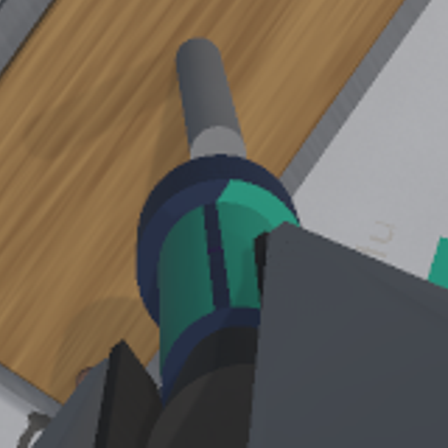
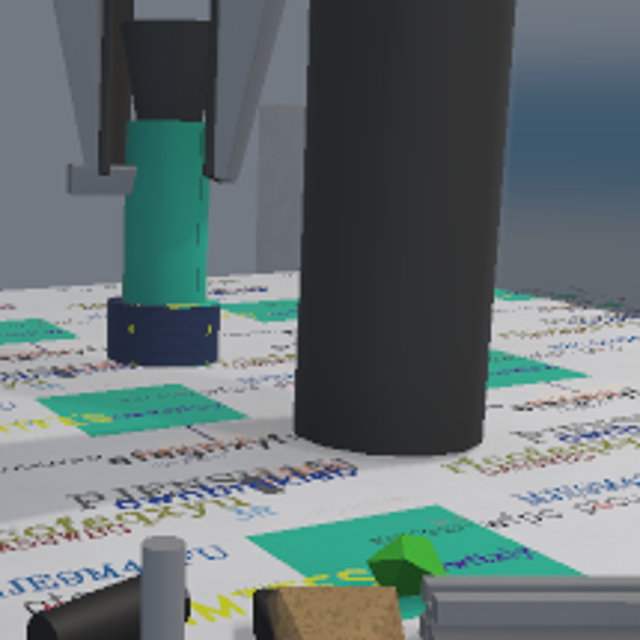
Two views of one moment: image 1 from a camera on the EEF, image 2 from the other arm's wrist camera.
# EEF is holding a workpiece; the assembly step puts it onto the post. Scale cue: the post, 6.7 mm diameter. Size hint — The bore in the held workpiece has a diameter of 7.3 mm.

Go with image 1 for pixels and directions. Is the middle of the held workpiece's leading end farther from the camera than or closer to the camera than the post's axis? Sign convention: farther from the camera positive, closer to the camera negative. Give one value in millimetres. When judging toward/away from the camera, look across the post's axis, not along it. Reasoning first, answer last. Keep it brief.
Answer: Image 1: leading end at (218, 235), post at (218, 154)
Image 2: leading end at (162, 359), post at (163, 543)
Let g be the gap along the axis, d the offset away from image 1's camera, and s the offset to the right in image 1
s ≈ -1.7 mm
In image 1 it looks 7.7 mm out along the axis: 0.33 g + 0.94 d + 0.01 s = 7.7
In image 2 it looks 26.9 mm out along the axis: 0.93 g - 0.29 d - 0.21 s = 26.9
Solving: g = 28.0 mm, d = -1.6 mm
So: -1.6
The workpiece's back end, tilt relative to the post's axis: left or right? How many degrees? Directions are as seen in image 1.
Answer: Left, 1°
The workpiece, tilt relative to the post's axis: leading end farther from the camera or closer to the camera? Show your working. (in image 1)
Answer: Leading end at (218, 235)
30 mm back along its center line: (235, 363)
If it were straight, that would be at (245, 382)
The difference has a component of 20.6 px closer to the camera
At about 12.16 px/mm, that's 20.6 / 12.16 = 1.7 mm
Its back end leans asin(1.7 / 30) = 3° that way, so its leading end points farther from the camera
So: Farther
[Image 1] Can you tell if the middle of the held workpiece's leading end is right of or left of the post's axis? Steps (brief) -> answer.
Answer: Leading end at (218, 235), post at (218, 154)
Gap along the axis ≈ 27.9 mm
Pushed straight on, it lands at (201, 143)
Its miss has a component of 14.2 px left
Scale that way ≈ 8.36 px/mm
Offset = 14.2 / 8.36 = 1.7 mm
So: Left
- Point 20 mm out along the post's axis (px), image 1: (231, 217)
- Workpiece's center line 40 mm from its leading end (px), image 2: (170, 79)
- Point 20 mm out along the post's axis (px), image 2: (164, 415)
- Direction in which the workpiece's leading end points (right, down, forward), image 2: [-0.02, 0.98, 0.18]
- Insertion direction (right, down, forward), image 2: [0.00, 0.97, 0.23]
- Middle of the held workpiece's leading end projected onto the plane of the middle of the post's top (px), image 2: (161, 537)
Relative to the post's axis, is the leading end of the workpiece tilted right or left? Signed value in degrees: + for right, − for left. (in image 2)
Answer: -1
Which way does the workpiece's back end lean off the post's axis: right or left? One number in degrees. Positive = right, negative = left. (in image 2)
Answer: 1
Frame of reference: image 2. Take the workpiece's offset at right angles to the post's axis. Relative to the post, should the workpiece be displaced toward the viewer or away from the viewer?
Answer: Toward the viewer
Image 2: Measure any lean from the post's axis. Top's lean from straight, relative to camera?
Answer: 3° away from the camera.
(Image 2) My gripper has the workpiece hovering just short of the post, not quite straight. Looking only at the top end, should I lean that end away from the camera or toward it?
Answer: Toward the camera.
